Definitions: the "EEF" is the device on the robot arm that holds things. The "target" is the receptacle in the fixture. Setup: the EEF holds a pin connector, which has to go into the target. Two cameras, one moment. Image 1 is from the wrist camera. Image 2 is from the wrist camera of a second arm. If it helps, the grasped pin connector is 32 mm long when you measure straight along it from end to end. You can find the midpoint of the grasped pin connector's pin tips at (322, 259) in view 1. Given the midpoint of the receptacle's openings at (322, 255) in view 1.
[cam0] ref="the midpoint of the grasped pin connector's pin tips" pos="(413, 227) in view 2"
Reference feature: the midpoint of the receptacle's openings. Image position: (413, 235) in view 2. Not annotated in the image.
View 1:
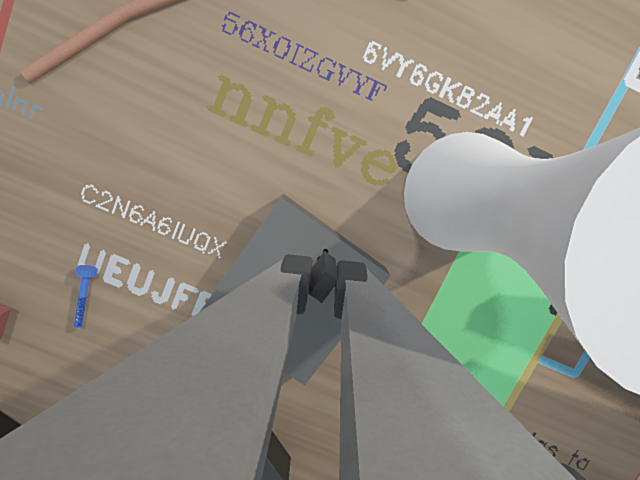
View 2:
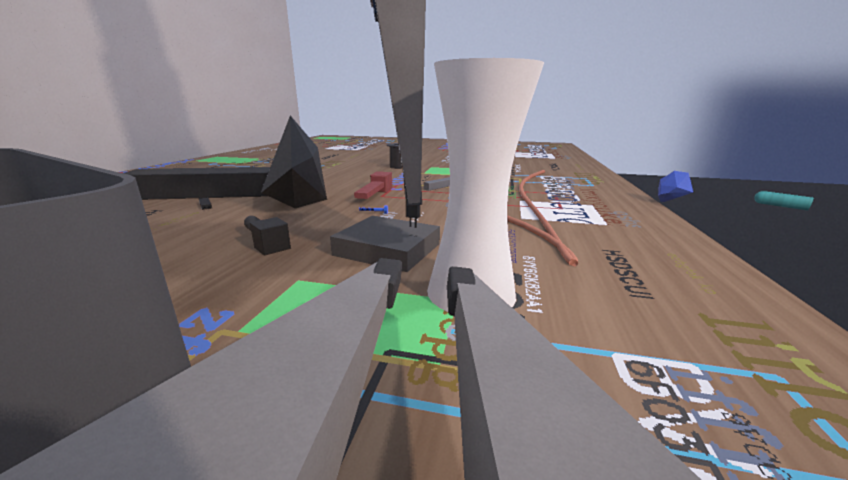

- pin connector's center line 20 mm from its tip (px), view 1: (323, 275)
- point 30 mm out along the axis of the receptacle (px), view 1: (323, 279)
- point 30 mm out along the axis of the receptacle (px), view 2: (413, 187)
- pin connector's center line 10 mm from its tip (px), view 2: (413, 211)
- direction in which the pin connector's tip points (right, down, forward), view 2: [-0.01, 0.92, 0.38]
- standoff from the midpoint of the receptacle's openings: 5.4 mm
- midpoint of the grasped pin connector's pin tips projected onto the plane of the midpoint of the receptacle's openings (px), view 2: (413, 235)
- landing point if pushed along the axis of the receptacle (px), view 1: (322, 255)

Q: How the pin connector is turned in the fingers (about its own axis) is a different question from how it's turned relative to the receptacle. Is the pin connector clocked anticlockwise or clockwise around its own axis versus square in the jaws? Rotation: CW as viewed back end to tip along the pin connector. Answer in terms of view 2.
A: clockwise

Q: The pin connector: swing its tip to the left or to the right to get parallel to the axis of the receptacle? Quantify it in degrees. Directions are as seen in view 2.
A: 0°

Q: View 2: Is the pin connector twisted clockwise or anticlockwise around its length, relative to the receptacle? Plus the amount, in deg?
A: 0°

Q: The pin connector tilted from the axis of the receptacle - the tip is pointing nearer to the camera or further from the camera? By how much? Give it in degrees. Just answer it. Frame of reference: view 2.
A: 0°
